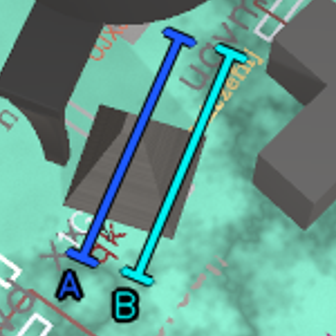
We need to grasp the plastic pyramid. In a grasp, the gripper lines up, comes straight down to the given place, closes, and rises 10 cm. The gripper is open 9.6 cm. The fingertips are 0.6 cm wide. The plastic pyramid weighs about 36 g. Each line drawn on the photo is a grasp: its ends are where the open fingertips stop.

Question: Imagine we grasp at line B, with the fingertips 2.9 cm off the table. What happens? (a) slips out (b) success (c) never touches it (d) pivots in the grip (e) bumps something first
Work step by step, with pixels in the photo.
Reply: Open fingertips: [137, 276] and [231, 53]
Way in: clear.
Between the pads: nothing. They close 0.5 cm to the side of it.
Answer: c
